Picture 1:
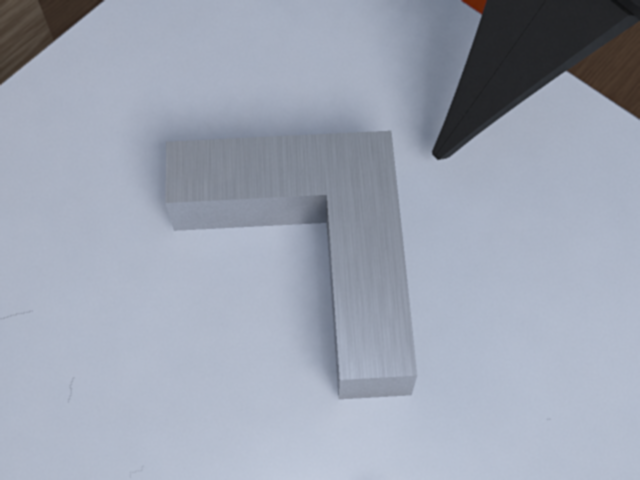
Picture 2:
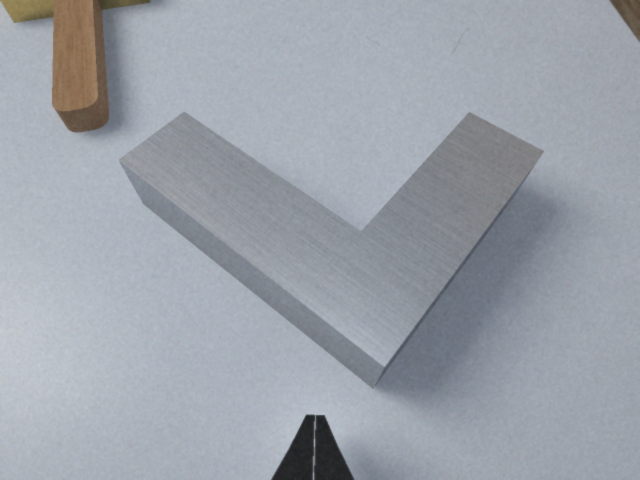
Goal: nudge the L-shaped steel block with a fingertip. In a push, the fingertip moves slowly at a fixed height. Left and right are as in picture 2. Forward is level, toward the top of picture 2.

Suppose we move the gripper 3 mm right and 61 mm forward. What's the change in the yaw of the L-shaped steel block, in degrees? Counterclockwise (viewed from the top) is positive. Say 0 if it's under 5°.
0
